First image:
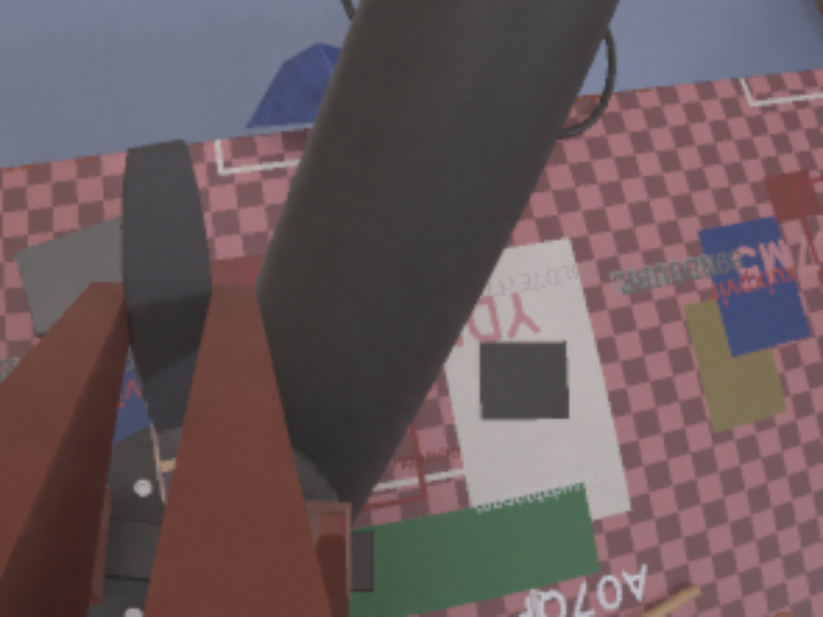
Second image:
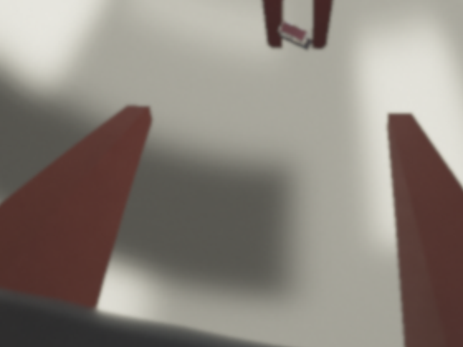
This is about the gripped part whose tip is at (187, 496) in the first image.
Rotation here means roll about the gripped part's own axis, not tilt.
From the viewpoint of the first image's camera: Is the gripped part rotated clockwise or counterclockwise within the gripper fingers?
counterclockwise
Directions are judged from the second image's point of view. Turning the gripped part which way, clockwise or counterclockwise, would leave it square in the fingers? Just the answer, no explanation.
counterclockwise
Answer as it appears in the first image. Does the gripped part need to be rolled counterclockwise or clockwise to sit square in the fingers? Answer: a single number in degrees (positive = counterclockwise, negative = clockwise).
-24
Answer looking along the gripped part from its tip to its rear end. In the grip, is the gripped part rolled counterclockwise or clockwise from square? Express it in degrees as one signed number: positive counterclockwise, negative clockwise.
-24
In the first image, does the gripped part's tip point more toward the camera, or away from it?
away
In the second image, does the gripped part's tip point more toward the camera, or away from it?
toward
